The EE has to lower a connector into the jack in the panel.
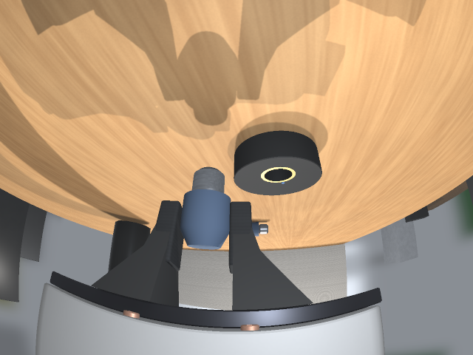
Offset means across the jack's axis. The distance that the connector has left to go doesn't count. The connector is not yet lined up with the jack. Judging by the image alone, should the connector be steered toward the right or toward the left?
Toward the right
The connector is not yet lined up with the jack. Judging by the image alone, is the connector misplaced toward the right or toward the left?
Toward the left
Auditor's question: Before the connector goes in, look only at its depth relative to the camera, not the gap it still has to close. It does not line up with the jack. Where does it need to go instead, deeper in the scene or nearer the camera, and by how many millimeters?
Deeper in the scene, 11.0 mm
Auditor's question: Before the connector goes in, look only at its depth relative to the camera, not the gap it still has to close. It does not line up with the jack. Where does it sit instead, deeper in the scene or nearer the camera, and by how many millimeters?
Nearer the camera, 11.0 mm
